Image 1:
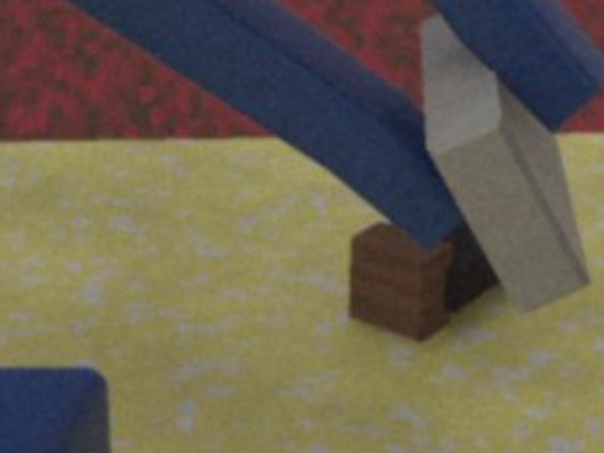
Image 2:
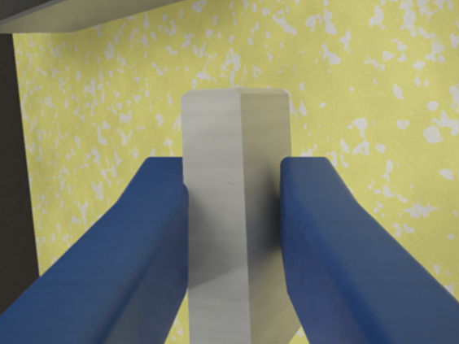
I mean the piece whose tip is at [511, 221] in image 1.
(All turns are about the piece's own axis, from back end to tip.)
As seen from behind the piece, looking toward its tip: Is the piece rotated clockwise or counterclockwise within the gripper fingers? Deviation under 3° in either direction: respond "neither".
Counterclockwise
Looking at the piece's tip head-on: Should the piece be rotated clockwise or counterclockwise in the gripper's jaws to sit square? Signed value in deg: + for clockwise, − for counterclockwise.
-21
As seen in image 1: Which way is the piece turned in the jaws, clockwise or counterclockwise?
Clockwise
